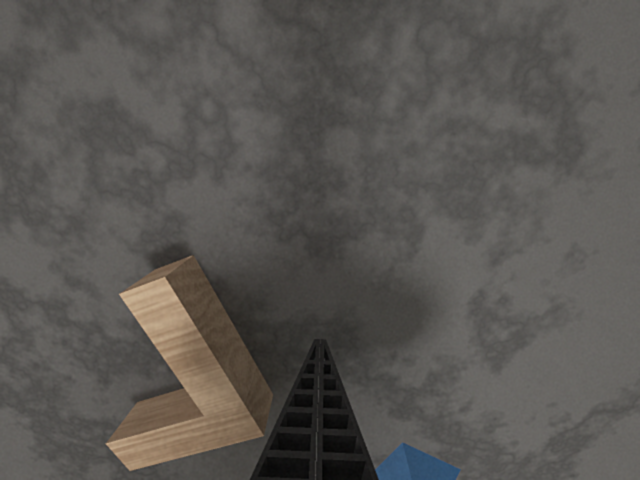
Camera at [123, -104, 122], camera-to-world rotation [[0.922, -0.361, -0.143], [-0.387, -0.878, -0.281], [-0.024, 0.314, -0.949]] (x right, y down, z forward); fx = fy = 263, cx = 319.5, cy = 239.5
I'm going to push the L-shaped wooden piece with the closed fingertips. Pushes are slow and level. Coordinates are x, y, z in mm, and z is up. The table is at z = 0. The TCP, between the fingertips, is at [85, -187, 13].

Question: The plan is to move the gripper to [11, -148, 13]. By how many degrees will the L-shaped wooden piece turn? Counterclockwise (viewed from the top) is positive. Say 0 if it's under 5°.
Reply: 35
